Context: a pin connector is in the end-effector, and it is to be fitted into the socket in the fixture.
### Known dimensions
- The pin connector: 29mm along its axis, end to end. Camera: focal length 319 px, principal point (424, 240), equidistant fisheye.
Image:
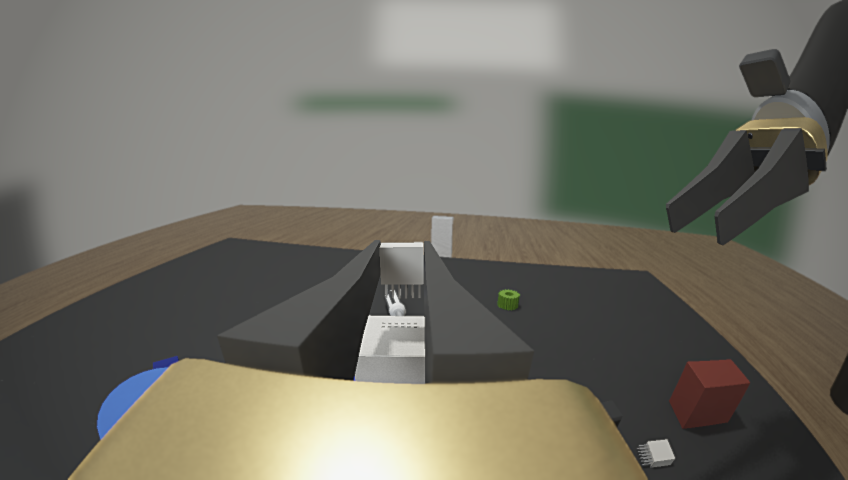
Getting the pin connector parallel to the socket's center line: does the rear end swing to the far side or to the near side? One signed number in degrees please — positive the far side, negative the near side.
-1
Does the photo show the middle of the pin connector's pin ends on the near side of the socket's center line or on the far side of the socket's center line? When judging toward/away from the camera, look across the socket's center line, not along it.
Far side
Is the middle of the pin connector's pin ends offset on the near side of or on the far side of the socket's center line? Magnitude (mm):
2.9 mm to the far side
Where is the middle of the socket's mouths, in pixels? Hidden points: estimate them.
(399, 325)
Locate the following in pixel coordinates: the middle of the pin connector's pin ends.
(403, 296)
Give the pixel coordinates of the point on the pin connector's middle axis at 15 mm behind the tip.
(402, 270)
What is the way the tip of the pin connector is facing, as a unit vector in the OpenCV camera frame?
[0.00, 0.97, 0.24]
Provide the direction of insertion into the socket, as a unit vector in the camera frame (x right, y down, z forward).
[-0.02, 0.97, 0.26]
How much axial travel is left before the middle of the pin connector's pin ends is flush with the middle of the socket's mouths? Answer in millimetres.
16.0 mm
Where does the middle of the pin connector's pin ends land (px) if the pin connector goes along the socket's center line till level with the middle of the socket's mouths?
(403, 322)
